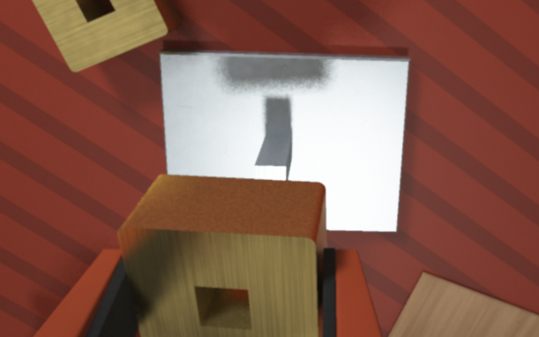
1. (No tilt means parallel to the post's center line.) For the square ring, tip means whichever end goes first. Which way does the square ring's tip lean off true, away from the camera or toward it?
Toward
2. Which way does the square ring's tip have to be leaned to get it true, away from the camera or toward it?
Away
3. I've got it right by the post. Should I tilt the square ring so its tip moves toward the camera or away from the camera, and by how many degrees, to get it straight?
Tip away from the camera, 10°
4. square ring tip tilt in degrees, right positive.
3
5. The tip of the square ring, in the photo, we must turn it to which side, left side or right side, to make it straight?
left
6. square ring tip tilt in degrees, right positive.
3
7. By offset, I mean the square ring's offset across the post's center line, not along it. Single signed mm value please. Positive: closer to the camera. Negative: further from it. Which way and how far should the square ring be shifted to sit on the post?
-5
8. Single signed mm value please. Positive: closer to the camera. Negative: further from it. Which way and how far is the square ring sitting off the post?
5
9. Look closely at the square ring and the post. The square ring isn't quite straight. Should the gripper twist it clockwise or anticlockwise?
clockwise
